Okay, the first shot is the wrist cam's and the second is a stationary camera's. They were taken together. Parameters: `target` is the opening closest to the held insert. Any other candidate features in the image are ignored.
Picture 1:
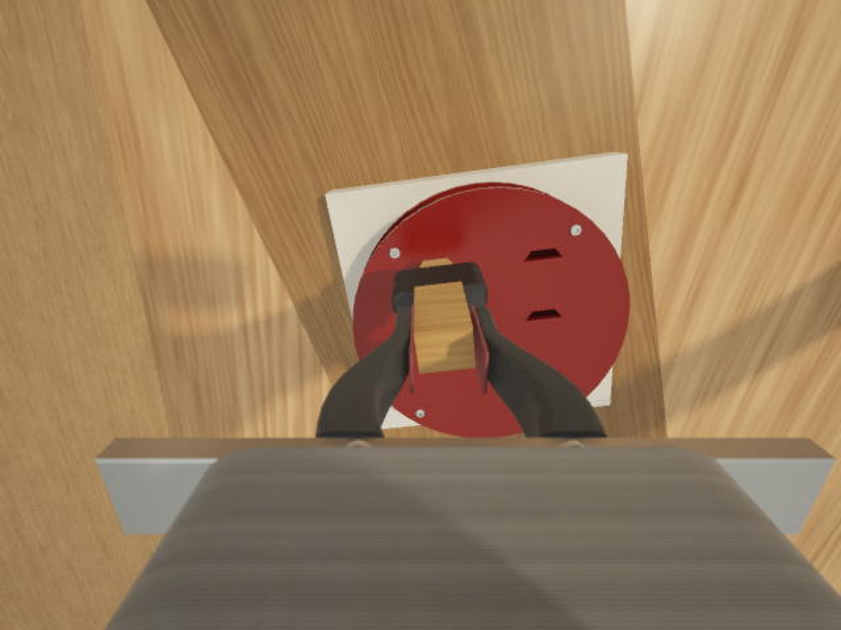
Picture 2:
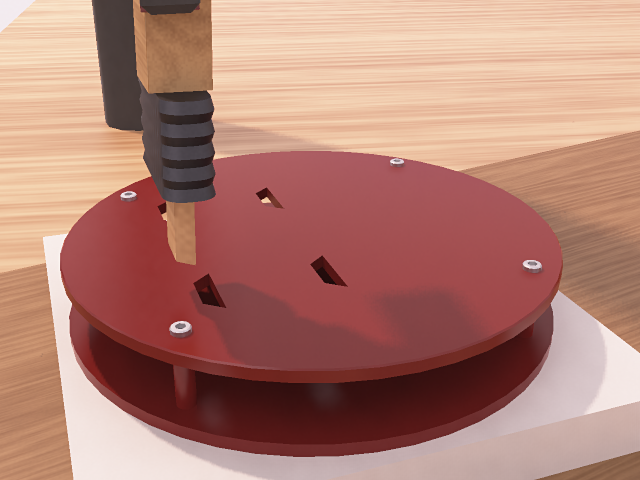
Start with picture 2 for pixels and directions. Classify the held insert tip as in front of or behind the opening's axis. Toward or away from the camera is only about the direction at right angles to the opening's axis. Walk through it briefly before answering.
Picture 2: tip at (180, 251), opening at (207, 291)
Picture 1: tip at (435, 263), opening at (431, 268)
Let g be the gap along the axis, d the offset away from picture 2's camera, and s the offset to the right in picture 2
s ≈ -6.0 mm
In picture 2 it looks 10.3 mm out along the axis: 0.88 g + 0.48 d + 0.01 s = 10.3
In picture 1 it looks 1.9 mm across the axis (right is positive): 0.99 d - 0.14 s = 1.9
Solving: g = 11.2 mm, d = 1.1 mm
Answer: behind

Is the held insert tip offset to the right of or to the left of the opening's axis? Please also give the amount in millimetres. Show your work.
Tip at (180, 251), opening at (207, 291)
Gap along the axis ≈ 11.2 mm
Pushed straight in, it lands at (183, 291)
Its miss has a component of 24.0 px to the left
Scale that way ≈ 4.0 px/mm
Offset = 24.0 / 4.0 = 6.0 mm
Answer: left, 6.0 mm

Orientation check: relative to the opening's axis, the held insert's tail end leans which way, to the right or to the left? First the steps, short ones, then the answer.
Tip at (180, 251)
50 mm back along its center line: (172, 48)
If it were straight, that would be at (164, 48)
The difference has a component of 8.2 px to the right
At about 4.59 px/mm, that's 8.2 / 4.59 = 1.8 mm
Its tail end leans asin(1.8 / 50) = 2° that way, so its tip points to the left
Answer: right
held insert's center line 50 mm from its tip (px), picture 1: (440, 311)
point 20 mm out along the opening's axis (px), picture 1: (433, 282)
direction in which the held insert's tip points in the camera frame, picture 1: [0.00, -0.44, 0.90]
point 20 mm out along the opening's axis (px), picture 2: (203, 219)
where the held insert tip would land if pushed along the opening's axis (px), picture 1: (434, 256)

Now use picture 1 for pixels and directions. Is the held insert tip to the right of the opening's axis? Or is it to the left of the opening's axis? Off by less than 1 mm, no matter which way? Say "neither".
right

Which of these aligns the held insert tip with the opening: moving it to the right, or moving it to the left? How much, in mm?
left, 2.0 mm
